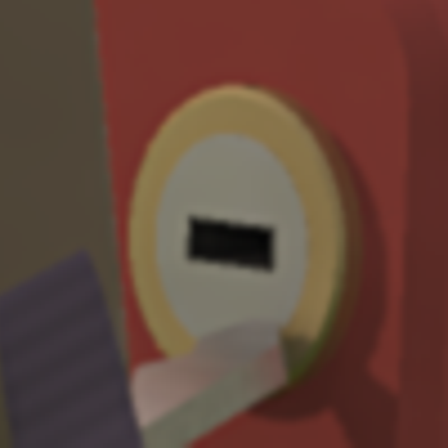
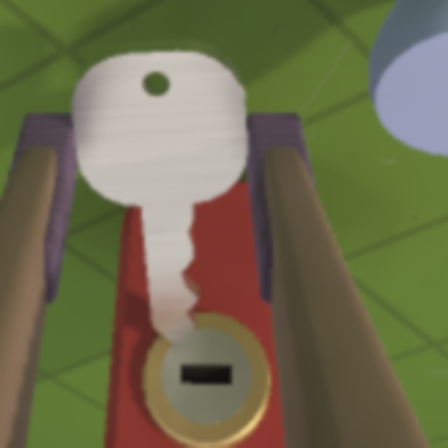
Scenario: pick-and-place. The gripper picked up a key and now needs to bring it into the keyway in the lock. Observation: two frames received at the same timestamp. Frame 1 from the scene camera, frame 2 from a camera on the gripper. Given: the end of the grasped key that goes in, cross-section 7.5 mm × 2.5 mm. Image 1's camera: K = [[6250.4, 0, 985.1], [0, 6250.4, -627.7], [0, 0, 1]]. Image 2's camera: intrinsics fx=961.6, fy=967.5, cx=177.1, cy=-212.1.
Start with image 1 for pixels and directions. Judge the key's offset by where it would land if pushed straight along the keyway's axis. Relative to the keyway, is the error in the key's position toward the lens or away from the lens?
Toward the lens
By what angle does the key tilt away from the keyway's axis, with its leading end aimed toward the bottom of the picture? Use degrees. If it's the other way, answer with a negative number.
-19.4
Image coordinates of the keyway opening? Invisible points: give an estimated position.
(231, 243)
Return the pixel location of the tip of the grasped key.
(269, 338)
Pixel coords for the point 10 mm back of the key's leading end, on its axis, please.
(159, 406)
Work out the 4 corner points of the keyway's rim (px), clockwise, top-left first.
(188, 214), (276, 227), (274, 273), (186, 260)
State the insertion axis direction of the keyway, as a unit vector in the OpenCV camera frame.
[0.64, 0.04, 0.77]
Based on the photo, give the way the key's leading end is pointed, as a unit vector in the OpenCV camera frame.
[0.57, -0.29, 0.77]
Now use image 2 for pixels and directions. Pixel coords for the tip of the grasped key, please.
(178, 335)
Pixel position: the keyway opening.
(206, 374)
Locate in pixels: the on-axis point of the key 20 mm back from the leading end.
(169, 224)
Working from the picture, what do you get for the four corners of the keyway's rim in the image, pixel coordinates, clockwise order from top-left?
(180, 364), (232, 365), (232, 385), (180, 384)
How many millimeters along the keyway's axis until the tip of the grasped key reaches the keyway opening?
0.6 mm
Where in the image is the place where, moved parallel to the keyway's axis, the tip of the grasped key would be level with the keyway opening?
(178, 337)
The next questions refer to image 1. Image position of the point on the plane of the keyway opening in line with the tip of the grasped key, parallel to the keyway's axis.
(276, 337)
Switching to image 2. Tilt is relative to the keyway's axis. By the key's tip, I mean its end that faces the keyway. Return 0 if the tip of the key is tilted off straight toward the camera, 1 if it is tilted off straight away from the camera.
0
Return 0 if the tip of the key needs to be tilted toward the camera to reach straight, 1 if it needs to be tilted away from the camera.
1
